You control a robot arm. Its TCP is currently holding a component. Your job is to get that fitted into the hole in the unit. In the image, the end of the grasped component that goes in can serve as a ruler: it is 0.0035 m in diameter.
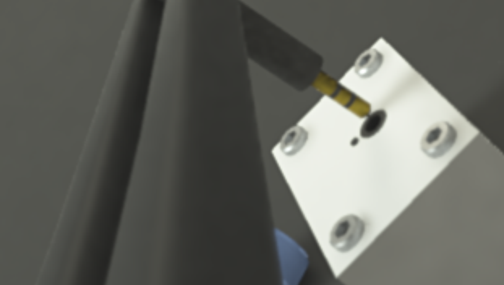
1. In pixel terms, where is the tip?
[367, 112]
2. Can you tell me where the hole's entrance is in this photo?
[373, 123]
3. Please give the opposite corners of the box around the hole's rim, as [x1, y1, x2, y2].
[365, 115, 381, 132]
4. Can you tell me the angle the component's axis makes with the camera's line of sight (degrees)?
63.6°
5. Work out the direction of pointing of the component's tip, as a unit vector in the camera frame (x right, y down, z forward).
[0.79, 0.55, 0.27]
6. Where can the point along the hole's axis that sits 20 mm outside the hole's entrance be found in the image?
[300, 57]
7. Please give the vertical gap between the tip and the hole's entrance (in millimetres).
1.2 mm
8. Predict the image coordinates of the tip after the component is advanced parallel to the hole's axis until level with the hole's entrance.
[371, 115]
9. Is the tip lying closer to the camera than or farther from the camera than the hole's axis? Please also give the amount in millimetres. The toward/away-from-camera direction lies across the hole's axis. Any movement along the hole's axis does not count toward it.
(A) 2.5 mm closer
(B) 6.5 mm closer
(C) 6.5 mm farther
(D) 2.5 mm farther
D
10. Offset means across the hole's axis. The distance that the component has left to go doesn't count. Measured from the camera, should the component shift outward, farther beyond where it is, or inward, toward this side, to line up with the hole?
Inward
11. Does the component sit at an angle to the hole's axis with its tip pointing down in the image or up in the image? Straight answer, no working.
up
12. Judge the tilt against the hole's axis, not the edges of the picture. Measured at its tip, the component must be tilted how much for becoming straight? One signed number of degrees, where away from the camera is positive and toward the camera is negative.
+2.6°
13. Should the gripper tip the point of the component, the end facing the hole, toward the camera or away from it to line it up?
Away from it
